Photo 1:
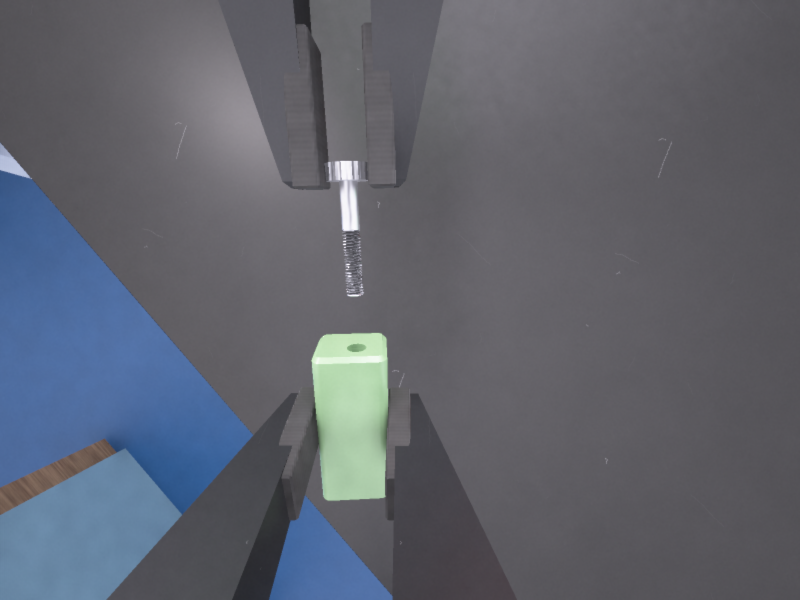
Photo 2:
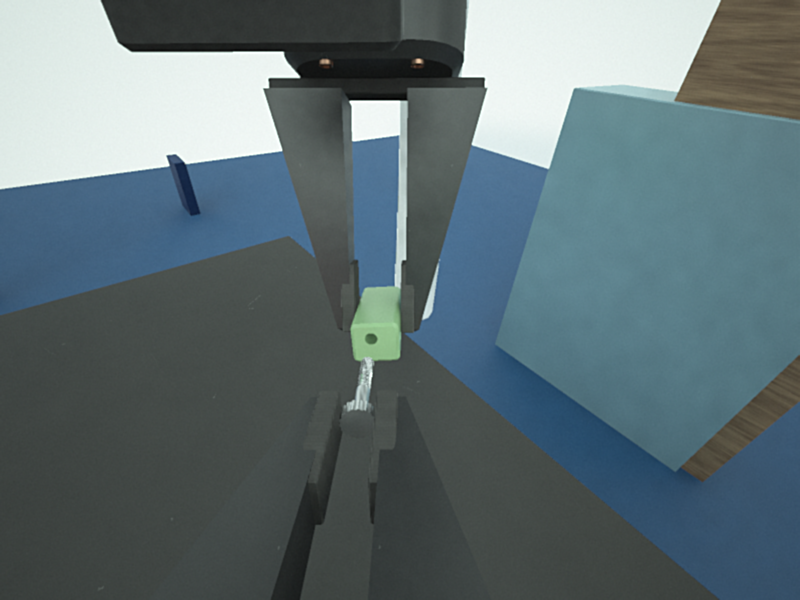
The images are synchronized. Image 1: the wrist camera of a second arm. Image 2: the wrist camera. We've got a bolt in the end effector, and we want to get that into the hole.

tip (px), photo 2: (367, 361)
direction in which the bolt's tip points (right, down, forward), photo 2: [0.00, -0.40, 0.92]
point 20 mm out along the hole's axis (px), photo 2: (366, 362)

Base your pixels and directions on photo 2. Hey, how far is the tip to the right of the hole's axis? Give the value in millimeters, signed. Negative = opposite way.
0.5
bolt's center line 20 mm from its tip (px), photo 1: (350, 223)
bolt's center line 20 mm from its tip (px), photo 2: (362, 393)
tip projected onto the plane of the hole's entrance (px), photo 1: (357, 344)
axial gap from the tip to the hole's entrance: 15.7 mm
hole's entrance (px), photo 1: (356, 347)

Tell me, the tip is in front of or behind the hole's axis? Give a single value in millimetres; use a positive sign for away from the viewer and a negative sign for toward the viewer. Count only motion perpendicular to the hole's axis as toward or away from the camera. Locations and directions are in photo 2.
2.1

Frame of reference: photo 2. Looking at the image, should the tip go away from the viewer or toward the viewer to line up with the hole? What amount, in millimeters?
2.1 mm toward
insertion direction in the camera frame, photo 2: [0.02, -0.37, 0.93]

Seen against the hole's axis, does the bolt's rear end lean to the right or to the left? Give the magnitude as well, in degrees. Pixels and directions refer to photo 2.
1 degree right
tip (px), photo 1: (354, 294)
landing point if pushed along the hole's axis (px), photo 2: (371, 343)
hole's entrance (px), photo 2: (371, 338)
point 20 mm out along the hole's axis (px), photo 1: (353, 281)

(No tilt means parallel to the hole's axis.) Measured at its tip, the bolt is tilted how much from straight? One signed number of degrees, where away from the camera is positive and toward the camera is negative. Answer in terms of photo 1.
-2°

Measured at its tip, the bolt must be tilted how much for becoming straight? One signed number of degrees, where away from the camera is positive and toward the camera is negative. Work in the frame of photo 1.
+2°

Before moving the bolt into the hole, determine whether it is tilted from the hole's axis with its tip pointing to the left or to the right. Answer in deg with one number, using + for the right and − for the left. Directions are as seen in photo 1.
1
